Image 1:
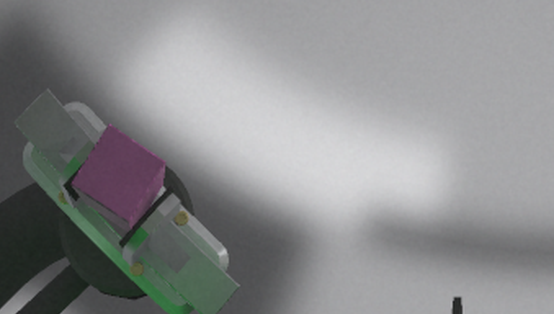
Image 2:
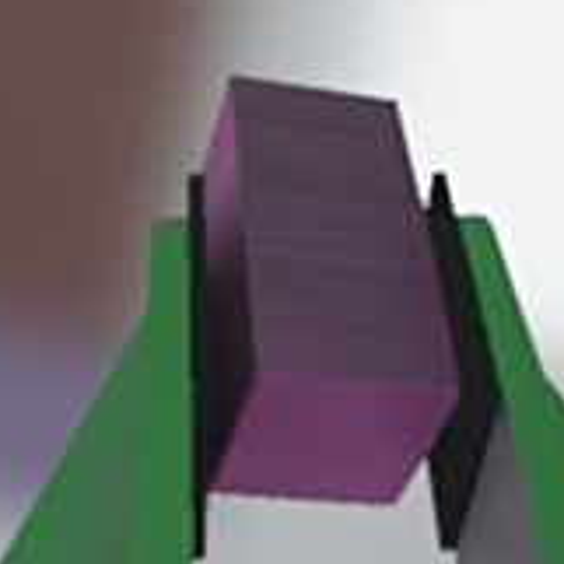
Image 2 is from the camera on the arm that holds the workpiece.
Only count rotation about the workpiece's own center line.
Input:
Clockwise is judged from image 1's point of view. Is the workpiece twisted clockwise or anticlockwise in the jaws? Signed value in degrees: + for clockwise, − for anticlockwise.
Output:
-12

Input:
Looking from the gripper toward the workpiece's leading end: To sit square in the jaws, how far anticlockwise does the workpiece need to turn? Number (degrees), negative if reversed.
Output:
12

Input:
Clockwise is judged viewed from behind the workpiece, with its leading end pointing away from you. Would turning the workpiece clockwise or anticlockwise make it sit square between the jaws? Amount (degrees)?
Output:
12° anticlockwise

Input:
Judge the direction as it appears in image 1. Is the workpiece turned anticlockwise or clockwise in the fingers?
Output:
Anticlockwise
